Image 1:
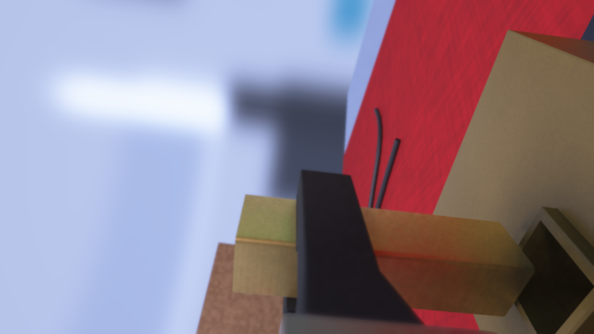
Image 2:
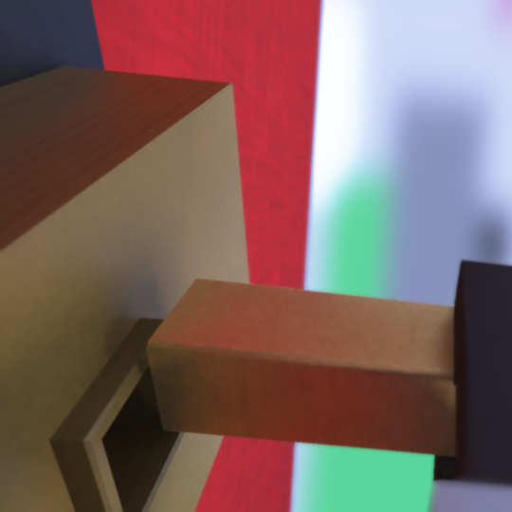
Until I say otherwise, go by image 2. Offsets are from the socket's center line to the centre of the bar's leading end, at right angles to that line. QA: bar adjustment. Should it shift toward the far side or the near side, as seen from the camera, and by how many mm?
Near side, 1.9 mm

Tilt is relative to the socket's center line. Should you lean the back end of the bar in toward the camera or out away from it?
away

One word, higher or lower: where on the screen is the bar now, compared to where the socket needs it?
higher

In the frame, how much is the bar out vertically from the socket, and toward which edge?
10.4 mm, toward the top edge

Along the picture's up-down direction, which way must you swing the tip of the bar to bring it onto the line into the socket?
Downward
